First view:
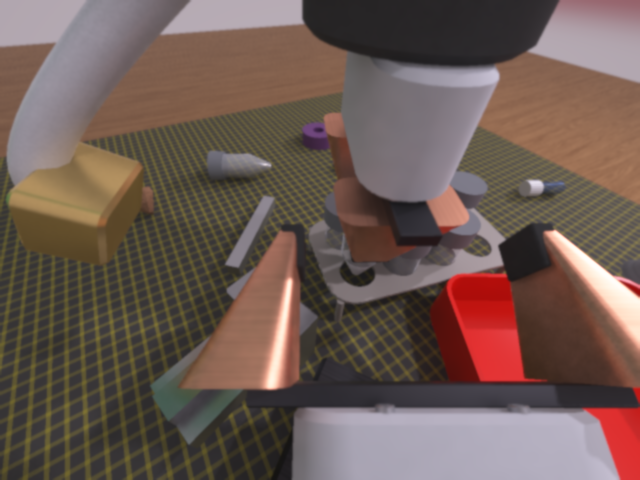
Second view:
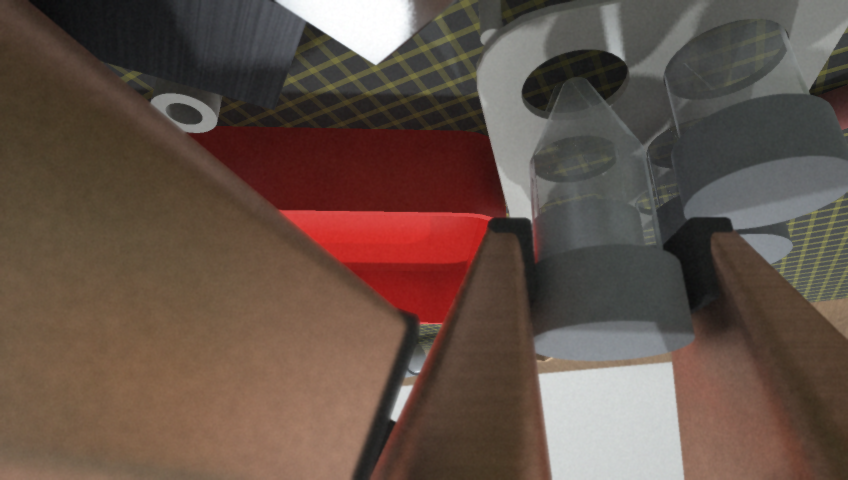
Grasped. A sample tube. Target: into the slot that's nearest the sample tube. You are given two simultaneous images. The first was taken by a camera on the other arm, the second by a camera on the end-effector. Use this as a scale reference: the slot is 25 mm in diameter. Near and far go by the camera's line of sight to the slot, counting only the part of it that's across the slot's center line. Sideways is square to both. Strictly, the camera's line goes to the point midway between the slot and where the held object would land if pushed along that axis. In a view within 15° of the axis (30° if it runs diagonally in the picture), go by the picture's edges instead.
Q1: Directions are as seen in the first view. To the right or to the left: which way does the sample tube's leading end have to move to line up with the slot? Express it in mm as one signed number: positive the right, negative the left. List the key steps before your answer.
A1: Tip at [356, 271], slot at [357, 271]
Gap along the axis ≈ 0.2 mm
Pushed straight in, it lands at [356, 271]
Its miss has a component of 1.5 px to the left
Scale that way ≈ 1.47 px/mm
Offset = 1.5 / 1.47 = 1.0 mm
Answer: 1.0

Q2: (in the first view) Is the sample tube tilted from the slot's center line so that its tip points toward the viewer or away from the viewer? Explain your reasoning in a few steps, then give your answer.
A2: If it were straight, the sample tube would be seen about 37° from end-on
It's seen about 35° from end-on
Its tail end leans 37 - 35 = 2° toward the viewer, so its tip points away from the viewer
Answer: Away

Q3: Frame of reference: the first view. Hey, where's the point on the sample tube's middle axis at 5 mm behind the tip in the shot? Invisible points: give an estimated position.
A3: [357, 267]

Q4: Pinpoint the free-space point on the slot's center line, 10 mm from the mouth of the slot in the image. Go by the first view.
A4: [359, 262]

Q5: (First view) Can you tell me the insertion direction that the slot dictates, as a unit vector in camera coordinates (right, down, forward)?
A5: [-0.04, 0.68, 0.73]

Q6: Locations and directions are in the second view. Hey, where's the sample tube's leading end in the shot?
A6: [575, 86]

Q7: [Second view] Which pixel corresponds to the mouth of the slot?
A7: [574, 88]

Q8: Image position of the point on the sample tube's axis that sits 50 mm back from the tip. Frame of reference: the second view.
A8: [600, 284]

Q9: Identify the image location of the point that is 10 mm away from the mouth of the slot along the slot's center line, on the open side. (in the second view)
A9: [579, 122]

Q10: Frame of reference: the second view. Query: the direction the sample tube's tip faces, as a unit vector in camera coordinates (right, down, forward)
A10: [0.03, -0.90, 0.43]

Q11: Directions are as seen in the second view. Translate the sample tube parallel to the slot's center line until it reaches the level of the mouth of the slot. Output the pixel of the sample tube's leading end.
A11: [575, 85]
